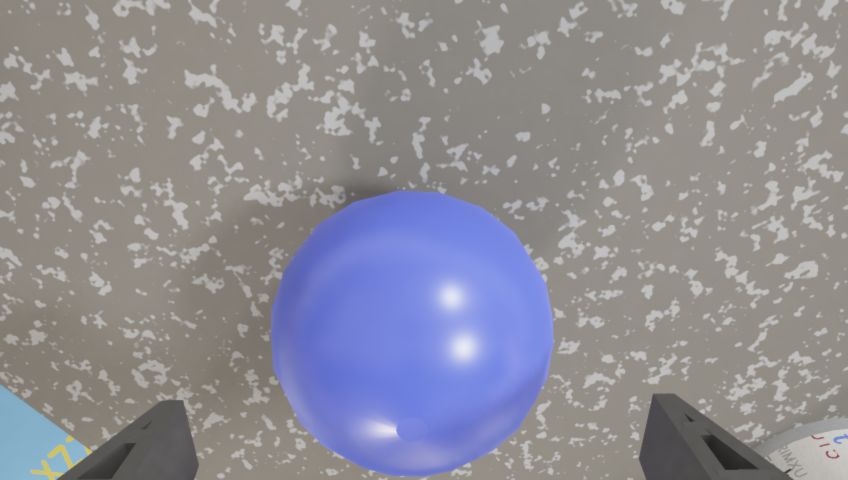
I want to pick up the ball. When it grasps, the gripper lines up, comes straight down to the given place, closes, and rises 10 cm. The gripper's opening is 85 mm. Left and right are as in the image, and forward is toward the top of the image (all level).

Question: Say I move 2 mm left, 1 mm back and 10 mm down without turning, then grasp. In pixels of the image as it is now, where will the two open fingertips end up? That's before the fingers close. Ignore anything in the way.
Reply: [197, 400] and [616, 395]

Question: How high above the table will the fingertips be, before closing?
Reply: 58 mm

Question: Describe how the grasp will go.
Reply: It slips out of the fingers as they lift.
